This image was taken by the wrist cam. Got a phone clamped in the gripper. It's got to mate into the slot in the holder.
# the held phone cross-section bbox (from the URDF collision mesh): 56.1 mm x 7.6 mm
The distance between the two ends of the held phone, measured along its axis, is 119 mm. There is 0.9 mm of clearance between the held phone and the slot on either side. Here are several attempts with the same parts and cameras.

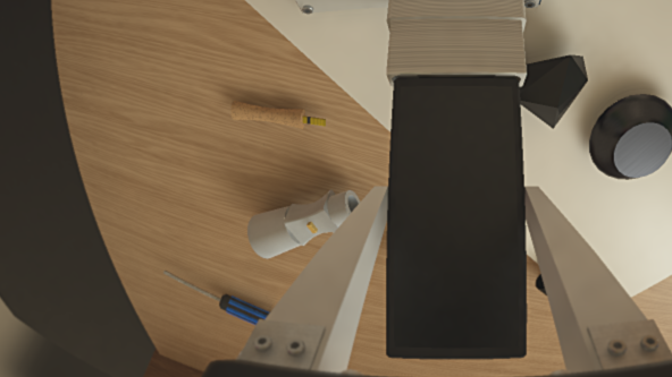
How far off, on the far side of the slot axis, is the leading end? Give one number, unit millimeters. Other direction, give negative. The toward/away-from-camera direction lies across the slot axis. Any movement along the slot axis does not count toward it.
0.0

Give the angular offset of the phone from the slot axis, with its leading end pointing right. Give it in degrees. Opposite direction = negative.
0
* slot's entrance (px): [456, 79]

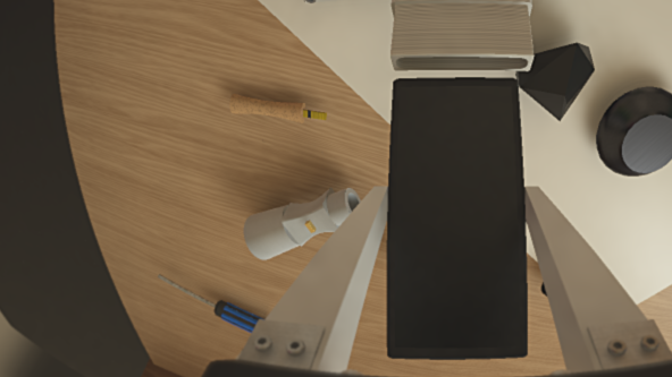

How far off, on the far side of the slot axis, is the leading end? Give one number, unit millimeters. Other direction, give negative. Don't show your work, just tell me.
7.5

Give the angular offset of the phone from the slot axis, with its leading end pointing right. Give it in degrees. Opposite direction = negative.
0
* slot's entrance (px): [462, 62]

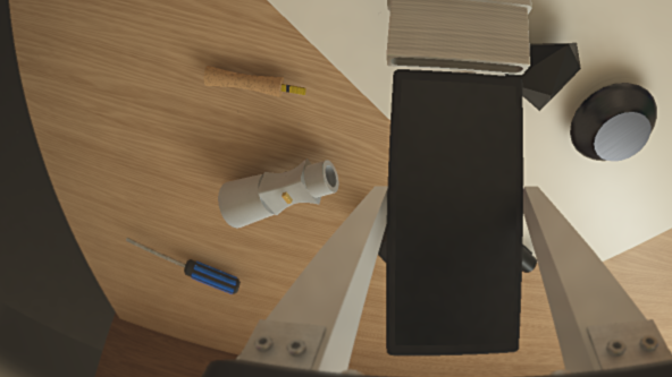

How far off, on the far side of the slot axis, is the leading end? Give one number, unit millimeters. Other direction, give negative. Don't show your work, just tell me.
0.1

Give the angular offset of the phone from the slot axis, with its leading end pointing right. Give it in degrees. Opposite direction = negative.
0
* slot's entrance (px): [458, 64]

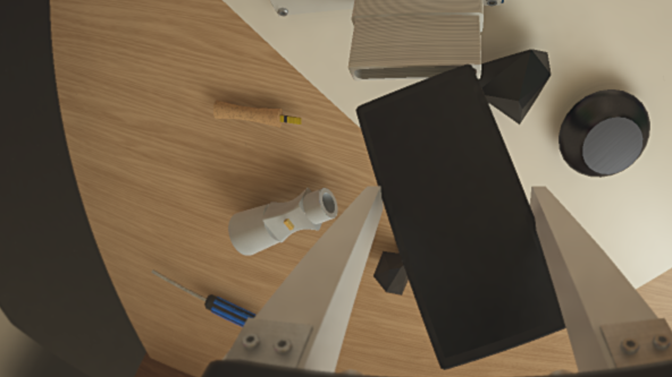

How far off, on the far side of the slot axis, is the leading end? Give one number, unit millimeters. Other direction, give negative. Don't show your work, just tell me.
-3.5

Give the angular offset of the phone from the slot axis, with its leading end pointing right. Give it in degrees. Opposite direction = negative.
-20
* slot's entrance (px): [414, 72]

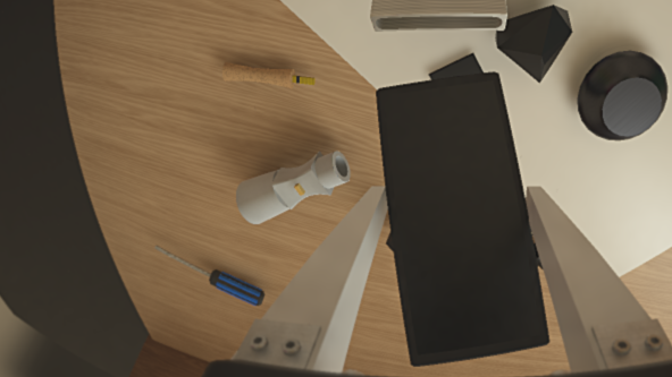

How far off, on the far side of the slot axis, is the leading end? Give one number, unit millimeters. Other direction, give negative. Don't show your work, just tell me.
9.3

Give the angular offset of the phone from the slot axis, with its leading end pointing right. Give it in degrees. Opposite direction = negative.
-9
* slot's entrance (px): [438, 22]

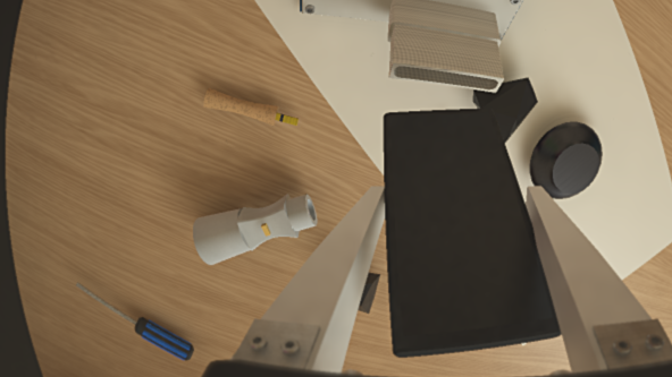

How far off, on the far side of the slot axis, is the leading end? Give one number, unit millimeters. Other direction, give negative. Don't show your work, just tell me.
0.1

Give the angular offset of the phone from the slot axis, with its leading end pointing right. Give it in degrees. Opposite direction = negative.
-5
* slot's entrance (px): [447, 78]
